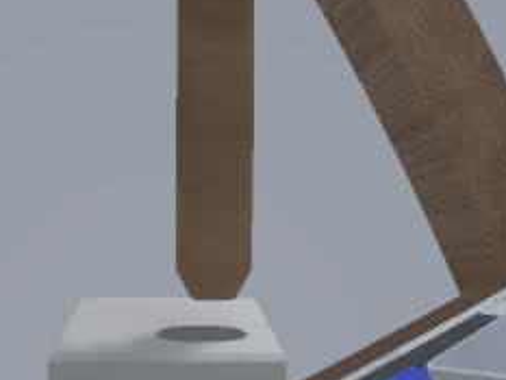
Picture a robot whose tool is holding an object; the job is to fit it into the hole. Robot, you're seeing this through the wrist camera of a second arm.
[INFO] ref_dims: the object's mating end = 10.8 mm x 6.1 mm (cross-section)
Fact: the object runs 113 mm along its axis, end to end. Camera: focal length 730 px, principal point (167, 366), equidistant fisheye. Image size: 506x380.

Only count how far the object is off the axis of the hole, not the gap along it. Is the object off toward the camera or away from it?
away
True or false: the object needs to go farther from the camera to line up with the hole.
False
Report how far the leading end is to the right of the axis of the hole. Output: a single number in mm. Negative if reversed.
1.6
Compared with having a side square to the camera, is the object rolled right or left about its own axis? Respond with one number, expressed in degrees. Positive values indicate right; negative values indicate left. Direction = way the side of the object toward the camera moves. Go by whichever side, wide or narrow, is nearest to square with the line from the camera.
14
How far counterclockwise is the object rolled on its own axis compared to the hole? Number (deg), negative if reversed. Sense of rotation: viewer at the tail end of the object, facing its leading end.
10
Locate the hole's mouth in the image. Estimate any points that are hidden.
(201, 333)
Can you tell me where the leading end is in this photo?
(213, 298)
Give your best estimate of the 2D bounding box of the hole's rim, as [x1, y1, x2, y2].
[156, 326, 247, 341]
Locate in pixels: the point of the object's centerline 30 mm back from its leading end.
(215, 85)
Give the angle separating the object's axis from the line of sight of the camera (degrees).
79°
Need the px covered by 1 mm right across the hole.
7.2
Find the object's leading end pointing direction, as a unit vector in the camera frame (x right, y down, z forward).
[0.00, 0.96, 0.28]
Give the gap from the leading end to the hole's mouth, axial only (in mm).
4.2 mm
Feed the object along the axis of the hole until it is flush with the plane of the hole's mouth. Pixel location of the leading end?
(212, 326)
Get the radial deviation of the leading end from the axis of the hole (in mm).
4.1 mm
